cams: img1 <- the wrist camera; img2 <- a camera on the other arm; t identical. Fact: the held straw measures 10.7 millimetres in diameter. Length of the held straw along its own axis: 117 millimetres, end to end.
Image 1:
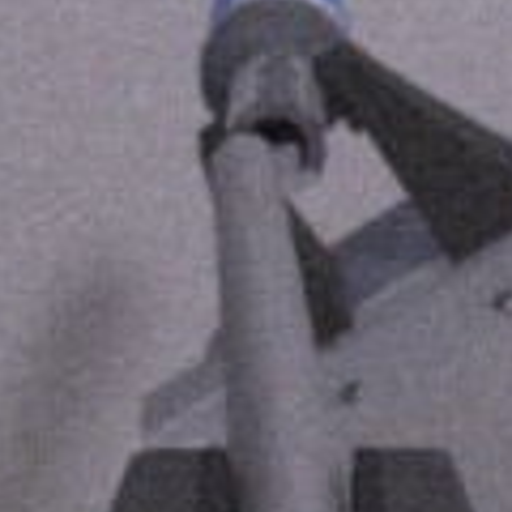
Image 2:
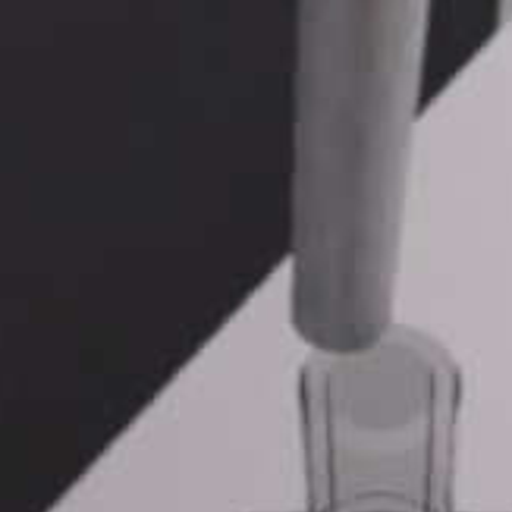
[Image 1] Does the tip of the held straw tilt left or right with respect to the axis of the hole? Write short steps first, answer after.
Tip at (243, 165)
50 mm back along its center line: (262, 306)
If it were straight, that would be at (228, 310)
The difference has a component of 33.3 px right
At about 8.12 px/mm, that's 33.3 / 8.12 = 4.1 mm
Its rear end leans asin(4.1 / 50) = 5° that way, so its tip points left
Final answer: left

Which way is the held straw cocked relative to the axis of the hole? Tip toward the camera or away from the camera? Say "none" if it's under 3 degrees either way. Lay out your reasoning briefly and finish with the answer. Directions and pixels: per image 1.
Tip at (243, 165)
50 mm back along its center line: (262, 306)
If it were straight, that would be at (228, 310)
The difference has a component of 5.3 px toward the camera
At about 7.77 px/mm, that's 5.3 / 7.77 = 0.7 mm
Its rear end leans asin(0.7 / 50) = 1° that way, so its tip points away from the camera
Final answer: none
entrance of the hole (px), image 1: (274, 150)
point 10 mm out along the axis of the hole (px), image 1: (274, 172)
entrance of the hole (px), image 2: (380, 382)
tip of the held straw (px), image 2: (340, 312)
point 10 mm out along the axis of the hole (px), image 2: (380, 316)
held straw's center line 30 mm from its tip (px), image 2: (358, 79)
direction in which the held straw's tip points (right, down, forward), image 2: [-0.07, 0.83, 0.55]
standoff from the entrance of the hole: 7.6 mm
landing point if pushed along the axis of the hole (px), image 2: (342, 361)
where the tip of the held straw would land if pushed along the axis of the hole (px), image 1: (245, 149)

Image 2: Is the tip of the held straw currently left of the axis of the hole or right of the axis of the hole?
left

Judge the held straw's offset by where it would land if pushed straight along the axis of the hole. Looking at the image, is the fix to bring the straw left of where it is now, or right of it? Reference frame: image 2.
The fix is to bring it right.
